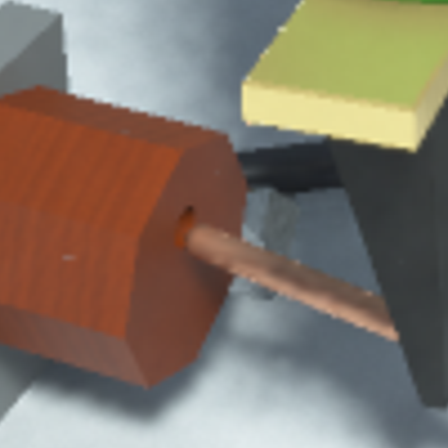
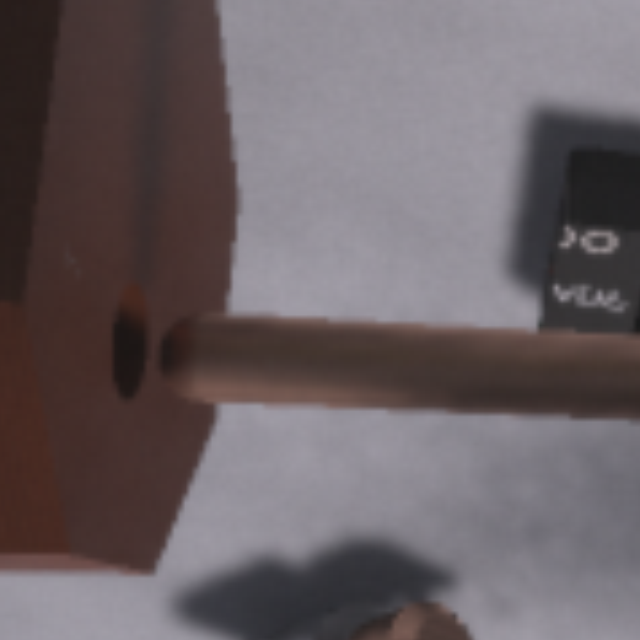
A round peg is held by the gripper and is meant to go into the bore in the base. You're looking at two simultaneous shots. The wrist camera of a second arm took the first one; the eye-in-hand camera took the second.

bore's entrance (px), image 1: [184, 228]
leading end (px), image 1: [187, 235]
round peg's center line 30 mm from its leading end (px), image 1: [346, 301]
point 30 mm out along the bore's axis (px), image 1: [352, 273]
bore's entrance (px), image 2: [130, 342]
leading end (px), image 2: [158, 354]
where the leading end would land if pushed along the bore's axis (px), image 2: [136, 353]
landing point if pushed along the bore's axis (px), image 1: [180, 233]

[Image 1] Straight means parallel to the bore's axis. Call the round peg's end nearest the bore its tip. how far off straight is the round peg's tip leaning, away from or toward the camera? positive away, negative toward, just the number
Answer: +3°

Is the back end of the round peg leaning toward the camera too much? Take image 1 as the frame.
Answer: Yes

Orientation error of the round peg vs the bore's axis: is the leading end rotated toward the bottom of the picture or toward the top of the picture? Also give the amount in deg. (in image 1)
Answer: up, 6°

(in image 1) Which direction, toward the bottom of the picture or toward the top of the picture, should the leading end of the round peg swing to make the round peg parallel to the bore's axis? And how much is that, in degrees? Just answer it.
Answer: down, 6°

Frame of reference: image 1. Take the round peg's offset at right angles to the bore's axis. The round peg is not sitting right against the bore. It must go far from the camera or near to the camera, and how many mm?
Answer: Far from the camera, by 1 mm.

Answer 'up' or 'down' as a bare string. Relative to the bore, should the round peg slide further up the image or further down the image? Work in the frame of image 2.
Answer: up

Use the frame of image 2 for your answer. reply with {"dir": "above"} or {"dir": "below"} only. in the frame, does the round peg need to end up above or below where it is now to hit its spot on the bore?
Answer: {"dir": "above"}
